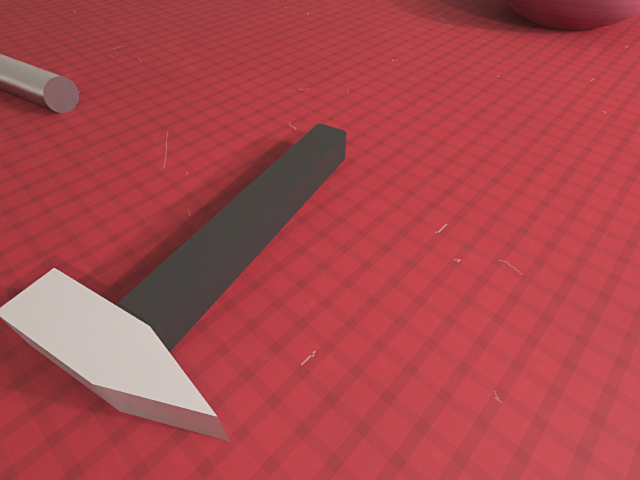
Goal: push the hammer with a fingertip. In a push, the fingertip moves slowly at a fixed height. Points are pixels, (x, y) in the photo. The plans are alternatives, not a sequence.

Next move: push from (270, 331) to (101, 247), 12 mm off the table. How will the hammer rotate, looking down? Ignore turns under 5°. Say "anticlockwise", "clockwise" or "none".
anticlockwise

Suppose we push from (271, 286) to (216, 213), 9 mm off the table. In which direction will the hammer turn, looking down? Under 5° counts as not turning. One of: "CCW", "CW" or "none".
CCW

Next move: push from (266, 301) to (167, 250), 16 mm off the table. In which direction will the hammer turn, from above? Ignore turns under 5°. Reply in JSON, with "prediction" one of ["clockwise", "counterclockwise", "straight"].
{"prediction": "counterclockwise"}

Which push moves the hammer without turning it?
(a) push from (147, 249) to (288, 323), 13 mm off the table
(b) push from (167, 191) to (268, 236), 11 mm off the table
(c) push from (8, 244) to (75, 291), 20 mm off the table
(c)

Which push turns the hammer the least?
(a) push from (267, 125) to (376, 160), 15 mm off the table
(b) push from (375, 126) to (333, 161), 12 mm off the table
(b)
